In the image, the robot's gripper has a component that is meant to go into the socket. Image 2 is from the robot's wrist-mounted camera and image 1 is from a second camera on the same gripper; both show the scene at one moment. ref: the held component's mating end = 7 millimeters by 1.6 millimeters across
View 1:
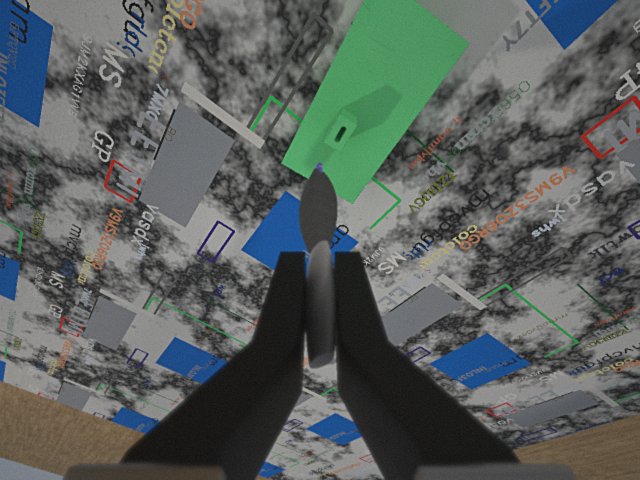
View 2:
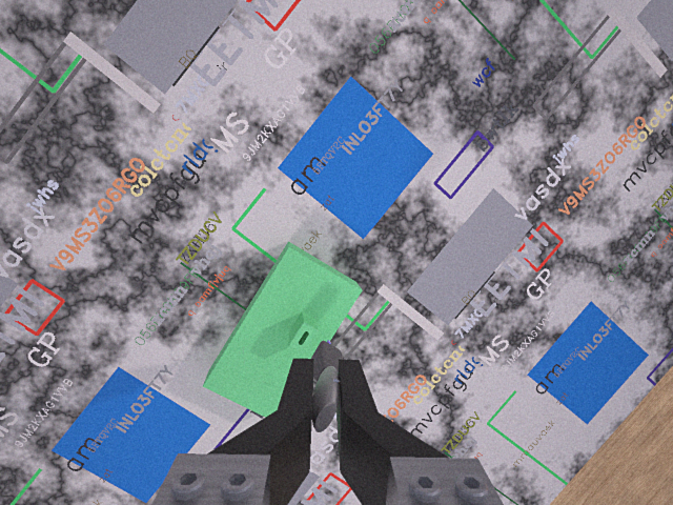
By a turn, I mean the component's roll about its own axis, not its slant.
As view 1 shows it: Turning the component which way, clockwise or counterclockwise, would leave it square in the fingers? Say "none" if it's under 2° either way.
counterclockwise

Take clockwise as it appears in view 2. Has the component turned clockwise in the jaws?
yes

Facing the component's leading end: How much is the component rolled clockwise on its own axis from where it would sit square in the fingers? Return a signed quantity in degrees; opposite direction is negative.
-28

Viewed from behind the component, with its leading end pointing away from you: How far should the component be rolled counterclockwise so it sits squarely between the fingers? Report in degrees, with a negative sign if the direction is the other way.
28
